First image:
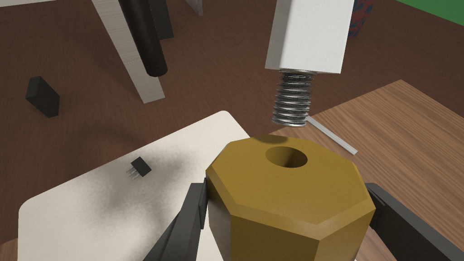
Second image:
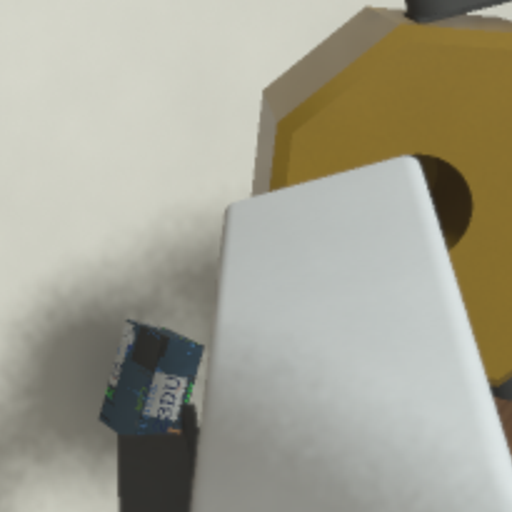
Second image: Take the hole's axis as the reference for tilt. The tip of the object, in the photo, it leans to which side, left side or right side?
right
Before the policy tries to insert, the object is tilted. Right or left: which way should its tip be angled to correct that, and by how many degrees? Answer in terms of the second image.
Left, 6.7 degrees
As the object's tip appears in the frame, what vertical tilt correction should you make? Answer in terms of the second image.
Tip tilted up
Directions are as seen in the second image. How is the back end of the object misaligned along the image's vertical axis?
Tilted up
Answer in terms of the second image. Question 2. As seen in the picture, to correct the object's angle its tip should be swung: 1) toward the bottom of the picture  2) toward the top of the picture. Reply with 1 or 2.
2
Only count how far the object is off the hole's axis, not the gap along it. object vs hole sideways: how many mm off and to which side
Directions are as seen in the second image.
12.7 mm, left
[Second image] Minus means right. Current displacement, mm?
12.7 mm
